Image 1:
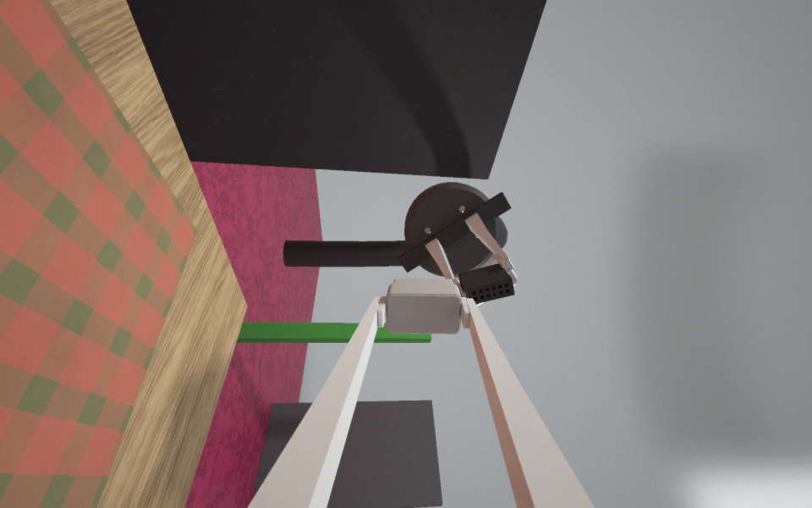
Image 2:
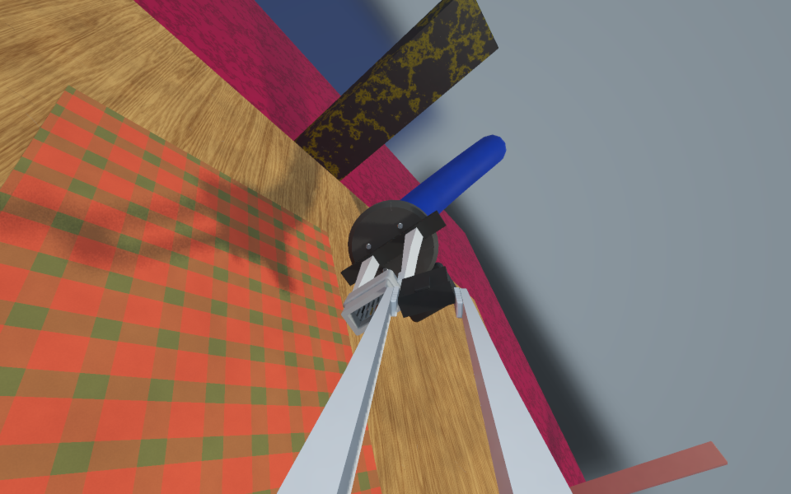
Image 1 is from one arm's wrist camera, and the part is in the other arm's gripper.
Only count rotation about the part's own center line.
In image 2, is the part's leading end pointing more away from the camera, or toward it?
Away
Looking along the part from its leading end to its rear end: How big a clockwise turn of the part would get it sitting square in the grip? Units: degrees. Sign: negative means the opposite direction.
-19
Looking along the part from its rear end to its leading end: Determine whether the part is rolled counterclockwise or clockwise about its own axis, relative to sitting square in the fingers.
Counterclockwise
